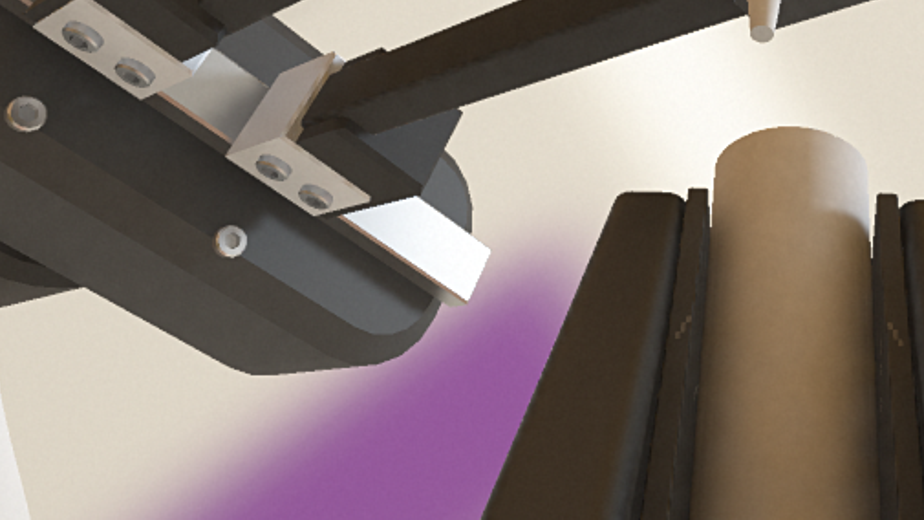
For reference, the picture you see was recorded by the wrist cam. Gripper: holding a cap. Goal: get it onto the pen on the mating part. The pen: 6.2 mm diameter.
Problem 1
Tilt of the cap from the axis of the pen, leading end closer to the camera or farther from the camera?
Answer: closer

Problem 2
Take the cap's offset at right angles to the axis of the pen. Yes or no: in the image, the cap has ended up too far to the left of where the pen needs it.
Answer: No

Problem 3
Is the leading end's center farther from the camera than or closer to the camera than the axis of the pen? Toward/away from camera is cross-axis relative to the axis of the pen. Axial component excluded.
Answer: farther

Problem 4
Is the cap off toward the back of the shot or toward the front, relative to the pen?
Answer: Toward the back

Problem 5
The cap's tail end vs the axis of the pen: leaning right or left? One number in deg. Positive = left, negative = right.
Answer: -1
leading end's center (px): (791, 170)
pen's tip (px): (762, 34)
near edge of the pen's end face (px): (762, 25)
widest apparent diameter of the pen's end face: 24 px
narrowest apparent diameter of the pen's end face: 17 px
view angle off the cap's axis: 54°
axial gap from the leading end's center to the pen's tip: 10.9 mm
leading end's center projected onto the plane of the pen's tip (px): (794, 65)
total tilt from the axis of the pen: 4°
